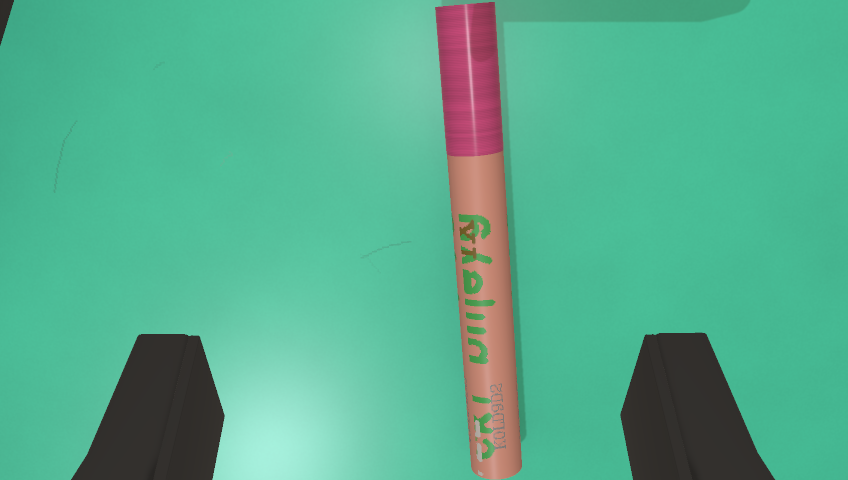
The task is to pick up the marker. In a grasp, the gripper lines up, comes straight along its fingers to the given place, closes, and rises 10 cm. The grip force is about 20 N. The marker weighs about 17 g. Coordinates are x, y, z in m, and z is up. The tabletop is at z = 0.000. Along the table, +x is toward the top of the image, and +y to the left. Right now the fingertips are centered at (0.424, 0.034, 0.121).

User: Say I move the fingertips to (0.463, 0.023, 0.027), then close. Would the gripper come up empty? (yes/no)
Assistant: yes

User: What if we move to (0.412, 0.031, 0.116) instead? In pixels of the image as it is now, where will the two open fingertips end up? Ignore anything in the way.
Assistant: (247, 432) and (642, 431)
